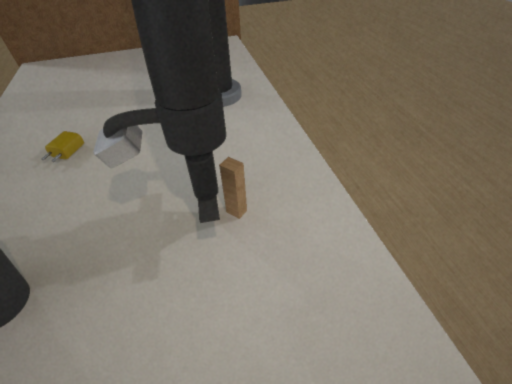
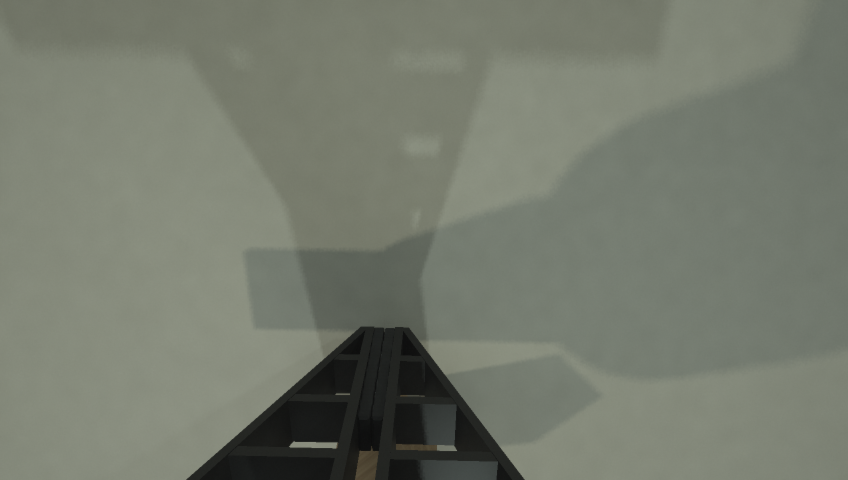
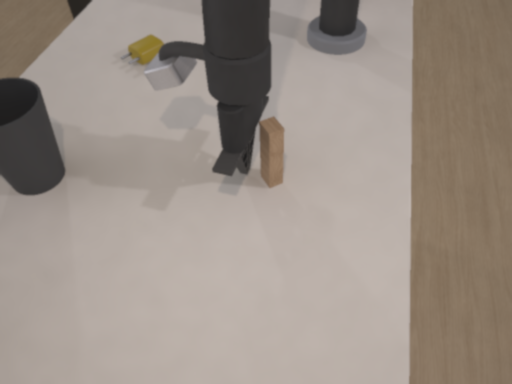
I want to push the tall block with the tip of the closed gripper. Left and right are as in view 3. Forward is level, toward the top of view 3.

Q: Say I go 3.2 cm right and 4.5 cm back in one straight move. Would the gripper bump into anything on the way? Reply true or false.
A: true
